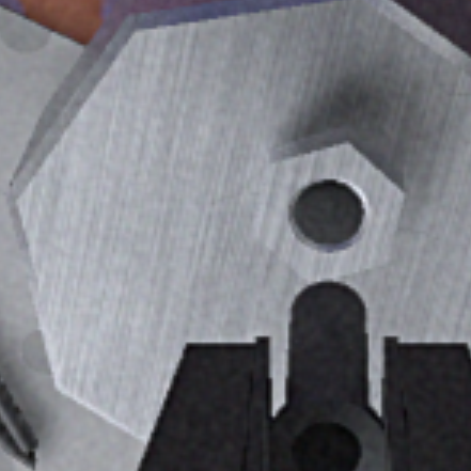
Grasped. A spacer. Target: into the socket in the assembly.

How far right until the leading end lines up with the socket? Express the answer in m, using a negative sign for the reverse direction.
0.0000
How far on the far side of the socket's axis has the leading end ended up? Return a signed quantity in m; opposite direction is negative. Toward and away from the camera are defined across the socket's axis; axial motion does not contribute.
0.0000
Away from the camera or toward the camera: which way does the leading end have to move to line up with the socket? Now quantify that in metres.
0.0000 m
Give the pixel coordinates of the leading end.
(328, 315)
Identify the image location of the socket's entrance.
(329, 214)
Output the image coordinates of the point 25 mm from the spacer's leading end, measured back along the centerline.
(326, 438)
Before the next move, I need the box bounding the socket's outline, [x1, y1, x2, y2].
[293, 181, 364, 247]
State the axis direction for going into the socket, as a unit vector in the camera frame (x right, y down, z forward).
[0.00, -0.45, 0.89]
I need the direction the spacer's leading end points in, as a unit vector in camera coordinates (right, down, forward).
[0.01, -0.45, 0.89]
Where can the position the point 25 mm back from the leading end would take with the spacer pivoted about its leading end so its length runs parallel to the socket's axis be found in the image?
(327, 438)
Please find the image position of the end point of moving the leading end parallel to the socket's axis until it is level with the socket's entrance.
(328, 214)
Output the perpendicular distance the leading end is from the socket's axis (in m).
0.0000 m
